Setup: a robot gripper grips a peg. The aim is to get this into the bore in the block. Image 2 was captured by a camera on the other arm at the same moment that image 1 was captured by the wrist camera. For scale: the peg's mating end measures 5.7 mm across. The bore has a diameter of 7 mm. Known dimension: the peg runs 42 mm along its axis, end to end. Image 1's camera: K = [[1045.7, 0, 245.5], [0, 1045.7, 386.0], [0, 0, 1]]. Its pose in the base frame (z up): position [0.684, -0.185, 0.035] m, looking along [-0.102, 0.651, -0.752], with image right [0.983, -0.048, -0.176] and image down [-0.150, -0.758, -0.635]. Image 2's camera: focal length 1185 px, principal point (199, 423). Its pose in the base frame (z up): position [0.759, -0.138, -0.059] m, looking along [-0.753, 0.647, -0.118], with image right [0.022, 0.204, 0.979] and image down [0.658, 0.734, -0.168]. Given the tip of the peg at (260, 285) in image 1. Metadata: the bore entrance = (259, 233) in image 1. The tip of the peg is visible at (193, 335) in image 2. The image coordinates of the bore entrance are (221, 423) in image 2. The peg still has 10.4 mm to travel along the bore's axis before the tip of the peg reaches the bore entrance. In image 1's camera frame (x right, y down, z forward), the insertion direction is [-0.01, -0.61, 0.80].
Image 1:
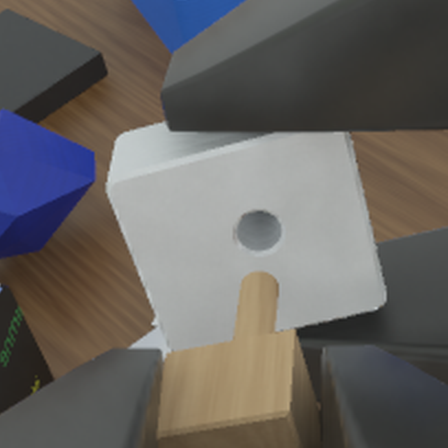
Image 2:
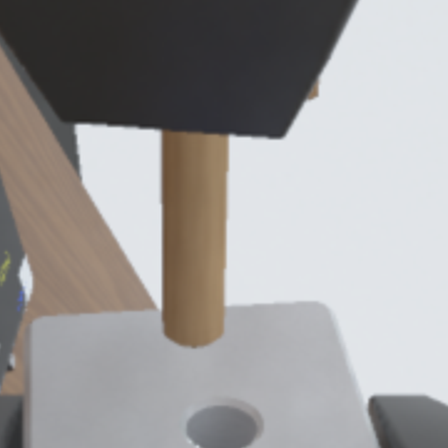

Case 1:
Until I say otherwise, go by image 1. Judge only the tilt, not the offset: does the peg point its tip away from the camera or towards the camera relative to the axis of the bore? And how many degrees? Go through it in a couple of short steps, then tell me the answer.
Tip at (260, 285)
30 mm back along its center line: (245, 414)
If it were straight, that would be at (265, 412)
The difference has a component of 1.7 px away from the camera
At about 6.27 px/mm, that's 1.7 / 6.27 = 0.3 mm
Its back end leans asin(0.3 / 30) = 1° that way, so its tip points towards the camera
=> Towards, 1°

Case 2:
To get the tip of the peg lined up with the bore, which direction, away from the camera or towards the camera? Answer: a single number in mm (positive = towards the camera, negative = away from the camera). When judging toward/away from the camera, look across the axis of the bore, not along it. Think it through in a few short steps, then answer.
Image 1: tip at (260, 285), bore at (259, 233)
Image 2: tip at (193, 335), bore at (221, 423)
Let g be the gap along the axis, d the offset away from image 1's camera, and s the offset to the right in image 1
s ≈ -0.2 mm
In image 1 it looks 7.5 mm out along the axis: 0.48 g + 0.87 d = 7.5
In image 2 it looks 8.1 mm out along the axis: 0.75 g + 0.06 d - 0.66 s = 8.1
Solving: g = 10.4 mm, d = 2.9 mm
=> 2.9

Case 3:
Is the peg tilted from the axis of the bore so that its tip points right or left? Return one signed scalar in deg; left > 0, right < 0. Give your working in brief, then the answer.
Tip at (260, 285)
30 mm back along its center line: (245, 414)
If it were straight, that would be at (265, 412)
The difference has a component of 19.9 px left
At about 8.04 px/mm, that's 19.9 / 8.04 = 2.5 mm
Its back end leans asin(2.5 / 30) = 5° that way, so its tip points right
=> -5
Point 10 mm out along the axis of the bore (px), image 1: (260, 266)
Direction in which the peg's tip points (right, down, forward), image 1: [0.07, -0.61, 0.79]
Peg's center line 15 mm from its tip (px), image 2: (194, 183)
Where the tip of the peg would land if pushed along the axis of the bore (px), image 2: (192, 420)
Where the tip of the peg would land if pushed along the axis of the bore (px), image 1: (258, 249)
